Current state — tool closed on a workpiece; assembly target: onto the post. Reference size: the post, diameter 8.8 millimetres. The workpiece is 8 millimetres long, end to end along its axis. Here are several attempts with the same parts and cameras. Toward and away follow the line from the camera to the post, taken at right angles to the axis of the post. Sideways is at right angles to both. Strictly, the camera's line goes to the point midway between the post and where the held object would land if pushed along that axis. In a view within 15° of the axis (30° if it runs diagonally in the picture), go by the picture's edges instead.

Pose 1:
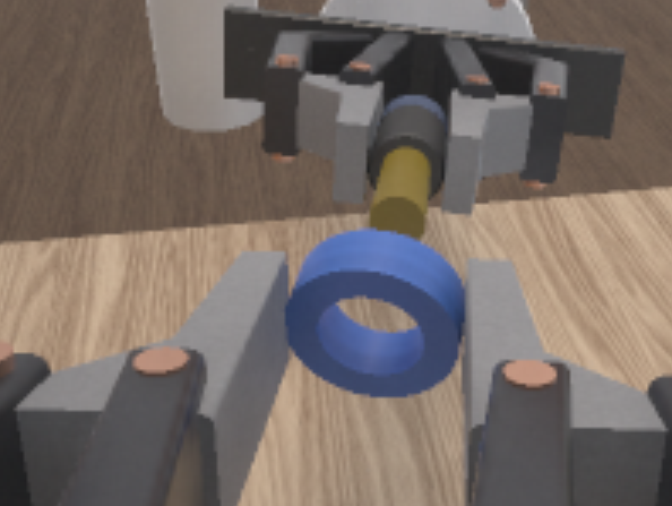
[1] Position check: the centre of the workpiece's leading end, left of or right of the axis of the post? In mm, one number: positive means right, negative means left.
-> -0.2
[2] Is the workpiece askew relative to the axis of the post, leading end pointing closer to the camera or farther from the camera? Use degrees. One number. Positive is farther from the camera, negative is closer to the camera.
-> -19
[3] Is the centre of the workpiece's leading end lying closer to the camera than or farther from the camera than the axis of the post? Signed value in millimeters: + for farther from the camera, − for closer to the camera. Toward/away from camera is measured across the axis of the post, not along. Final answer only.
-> -0.1
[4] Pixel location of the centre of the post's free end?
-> x=396, y=223
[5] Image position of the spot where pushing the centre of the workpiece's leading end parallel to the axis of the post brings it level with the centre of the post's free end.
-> x=395, y=222

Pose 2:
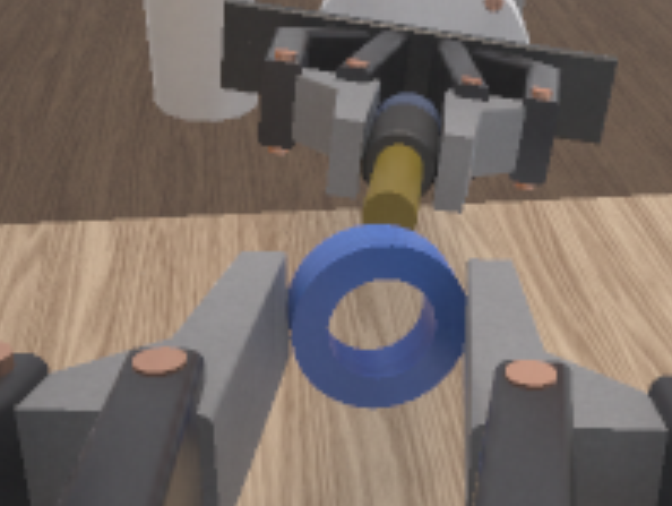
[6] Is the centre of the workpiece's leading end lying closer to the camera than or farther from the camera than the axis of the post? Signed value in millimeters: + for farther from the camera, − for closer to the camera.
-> +0.4
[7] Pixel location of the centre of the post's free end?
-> x=388, y=218
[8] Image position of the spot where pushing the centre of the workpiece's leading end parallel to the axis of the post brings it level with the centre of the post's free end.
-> x=388, y=221

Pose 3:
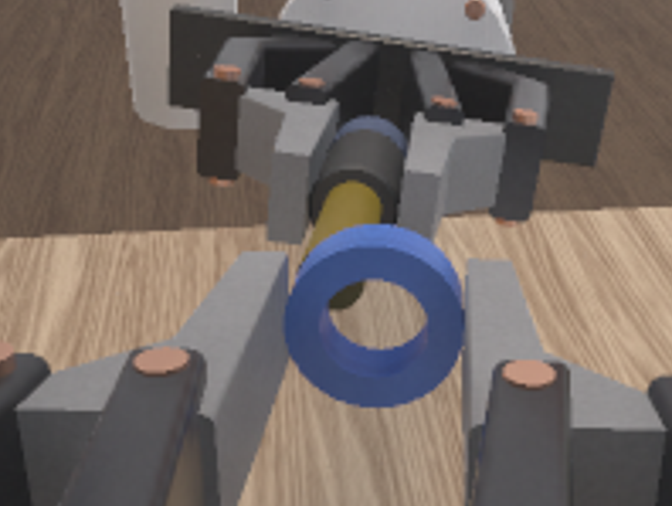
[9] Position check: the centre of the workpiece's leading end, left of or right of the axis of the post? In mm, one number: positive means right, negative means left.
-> +6.6
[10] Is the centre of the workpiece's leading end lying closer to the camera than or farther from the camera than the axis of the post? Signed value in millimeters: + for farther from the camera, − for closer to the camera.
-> +0.8
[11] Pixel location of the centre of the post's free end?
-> x=330, y=280
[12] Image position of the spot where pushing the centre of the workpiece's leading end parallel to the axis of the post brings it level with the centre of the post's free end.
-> x=379, y=298

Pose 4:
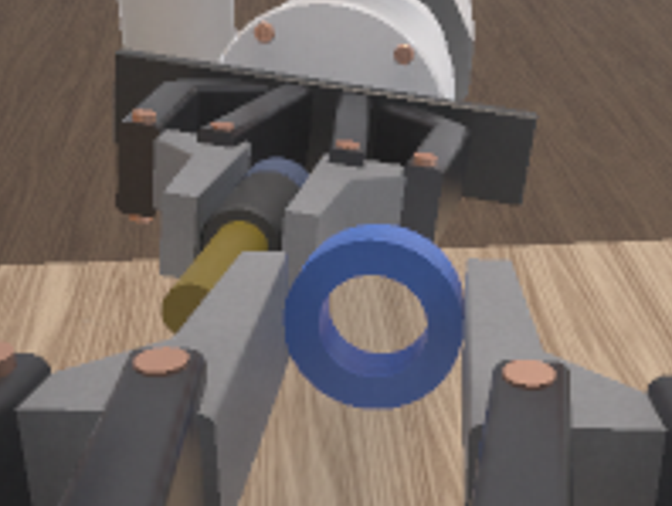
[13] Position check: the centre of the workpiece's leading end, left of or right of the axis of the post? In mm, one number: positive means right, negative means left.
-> +21.3
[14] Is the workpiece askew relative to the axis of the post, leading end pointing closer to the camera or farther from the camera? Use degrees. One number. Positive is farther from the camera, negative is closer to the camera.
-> +3
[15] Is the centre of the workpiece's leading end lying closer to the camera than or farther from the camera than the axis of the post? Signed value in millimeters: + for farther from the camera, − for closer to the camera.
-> -16.9
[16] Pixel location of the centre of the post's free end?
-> x=192, y=313
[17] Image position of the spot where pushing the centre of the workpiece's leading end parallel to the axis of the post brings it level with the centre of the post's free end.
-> x=386, y=282

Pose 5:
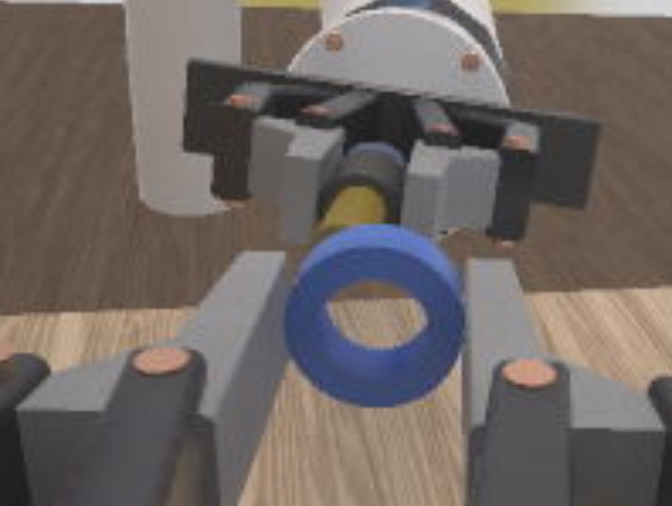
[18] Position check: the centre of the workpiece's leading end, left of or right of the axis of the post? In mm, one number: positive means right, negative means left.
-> +6.9
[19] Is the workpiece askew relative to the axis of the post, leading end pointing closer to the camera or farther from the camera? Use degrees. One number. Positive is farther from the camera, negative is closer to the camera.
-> -6
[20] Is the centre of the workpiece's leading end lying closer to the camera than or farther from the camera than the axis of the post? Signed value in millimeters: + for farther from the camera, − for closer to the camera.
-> +0.8
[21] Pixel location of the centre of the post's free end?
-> x=339, y=256
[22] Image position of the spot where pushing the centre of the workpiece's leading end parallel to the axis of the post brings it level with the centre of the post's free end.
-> x=385, y=277

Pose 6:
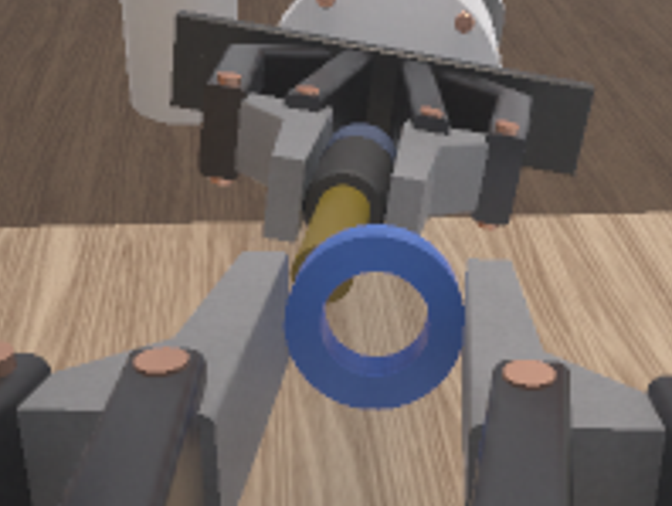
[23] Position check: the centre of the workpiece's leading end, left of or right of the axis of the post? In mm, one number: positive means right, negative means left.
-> +8.1
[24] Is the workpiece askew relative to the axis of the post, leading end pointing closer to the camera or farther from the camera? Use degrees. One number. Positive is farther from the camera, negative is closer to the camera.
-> +10
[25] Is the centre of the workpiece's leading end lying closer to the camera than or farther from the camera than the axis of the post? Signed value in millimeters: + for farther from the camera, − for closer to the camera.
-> -3.5
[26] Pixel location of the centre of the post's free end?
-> x=322, y=275
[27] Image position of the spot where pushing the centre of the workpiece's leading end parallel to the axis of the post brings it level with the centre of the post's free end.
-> x=384, y=267

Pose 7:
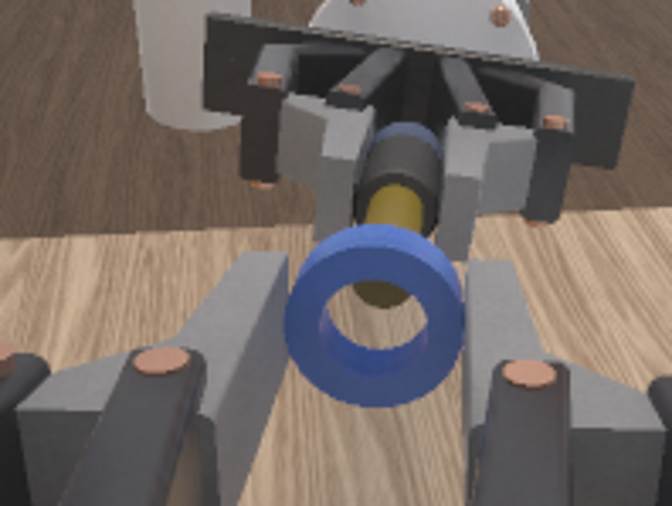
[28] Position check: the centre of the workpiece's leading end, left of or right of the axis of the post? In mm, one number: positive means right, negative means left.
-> 0.0
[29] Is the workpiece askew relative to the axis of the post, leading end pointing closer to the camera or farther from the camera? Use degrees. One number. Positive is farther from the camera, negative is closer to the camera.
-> 0
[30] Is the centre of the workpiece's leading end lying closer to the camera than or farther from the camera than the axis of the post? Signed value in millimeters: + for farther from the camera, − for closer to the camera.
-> 0.0
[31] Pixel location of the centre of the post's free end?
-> x=383, y=279
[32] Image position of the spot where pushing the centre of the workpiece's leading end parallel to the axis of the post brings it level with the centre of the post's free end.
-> x=383, y=279

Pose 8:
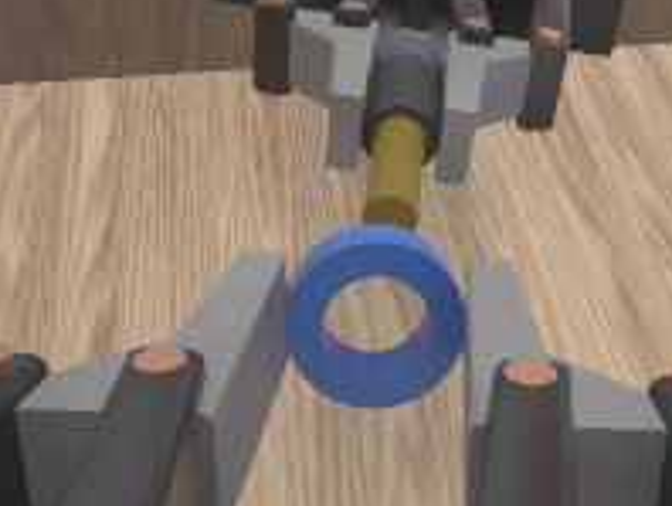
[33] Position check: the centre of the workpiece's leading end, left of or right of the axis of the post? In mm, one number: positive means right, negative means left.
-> -0.7
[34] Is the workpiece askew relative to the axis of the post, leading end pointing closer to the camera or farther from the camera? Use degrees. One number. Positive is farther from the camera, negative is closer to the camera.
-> +16
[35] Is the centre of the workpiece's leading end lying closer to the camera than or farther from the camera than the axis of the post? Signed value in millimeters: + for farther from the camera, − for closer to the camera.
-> -4.3
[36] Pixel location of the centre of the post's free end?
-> x=389, y=221
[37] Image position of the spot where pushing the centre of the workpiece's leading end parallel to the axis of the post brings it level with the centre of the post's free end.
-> x=388, y=196
